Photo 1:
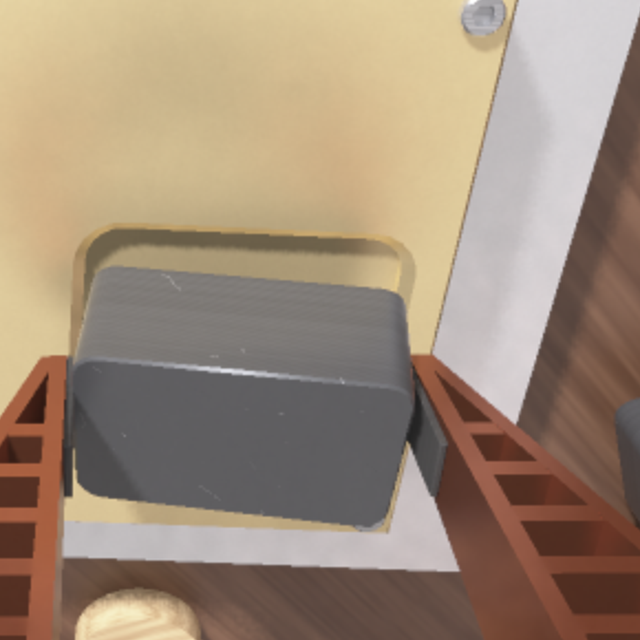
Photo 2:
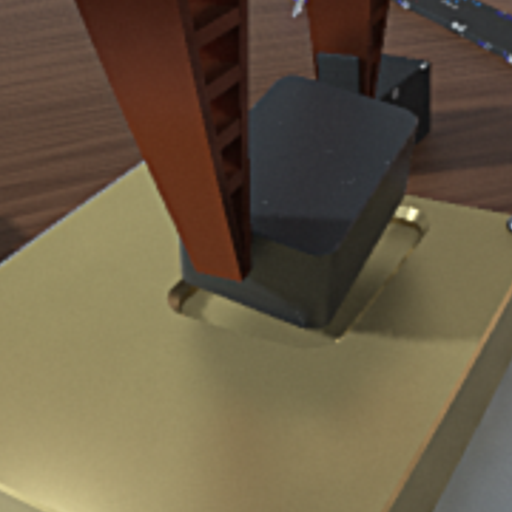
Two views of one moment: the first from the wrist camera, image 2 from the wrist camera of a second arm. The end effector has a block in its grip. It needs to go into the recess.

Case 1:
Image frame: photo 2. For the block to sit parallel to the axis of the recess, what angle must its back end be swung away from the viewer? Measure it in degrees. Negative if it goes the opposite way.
13

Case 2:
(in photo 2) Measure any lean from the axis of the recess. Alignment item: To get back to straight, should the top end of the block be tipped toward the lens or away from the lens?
The top end should be tipped 13° away from the lens.

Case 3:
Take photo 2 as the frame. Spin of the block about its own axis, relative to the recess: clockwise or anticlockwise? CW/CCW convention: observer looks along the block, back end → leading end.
anticlockwise

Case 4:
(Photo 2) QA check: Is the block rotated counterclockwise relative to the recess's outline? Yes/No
Yes

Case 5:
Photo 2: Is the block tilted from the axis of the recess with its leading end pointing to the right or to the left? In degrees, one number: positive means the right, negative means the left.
-6

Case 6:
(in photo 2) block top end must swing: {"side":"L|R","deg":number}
{"side":"L","deg":6}

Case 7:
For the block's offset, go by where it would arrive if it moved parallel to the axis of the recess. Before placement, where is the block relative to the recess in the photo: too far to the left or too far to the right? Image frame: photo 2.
It's too far to the left.

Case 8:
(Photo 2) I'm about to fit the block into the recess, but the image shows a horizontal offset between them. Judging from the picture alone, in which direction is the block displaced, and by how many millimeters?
Left, 0.9 mm.

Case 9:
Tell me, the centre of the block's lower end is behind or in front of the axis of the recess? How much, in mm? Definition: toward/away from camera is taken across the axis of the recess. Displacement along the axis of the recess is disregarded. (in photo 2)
0.4 mm behind
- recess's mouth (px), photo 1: (236, 333)
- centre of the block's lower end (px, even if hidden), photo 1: (241, 349)
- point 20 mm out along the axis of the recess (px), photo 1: (251, 402)
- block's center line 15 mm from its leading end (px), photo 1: (236, 417)
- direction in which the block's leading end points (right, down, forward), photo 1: [0.15, -0.64, 0.75]
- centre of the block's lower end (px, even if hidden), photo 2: (298, 230)
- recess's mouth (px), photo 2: (305, 257)
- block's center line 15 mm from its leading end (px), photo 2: (302, 176)
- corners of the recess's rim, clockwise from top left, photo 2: (164, 303), (290, 188), (430, 216), (325, 348)
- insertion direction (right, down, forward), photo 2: [0.00, 0.89, 0.45]
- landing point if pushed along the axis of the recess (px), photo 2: (300, 257)
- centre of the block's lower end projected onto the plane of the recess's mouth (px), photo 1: (236, 328)

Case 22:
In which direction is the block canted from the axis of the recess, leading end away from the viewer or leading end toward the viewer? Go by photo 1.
toward
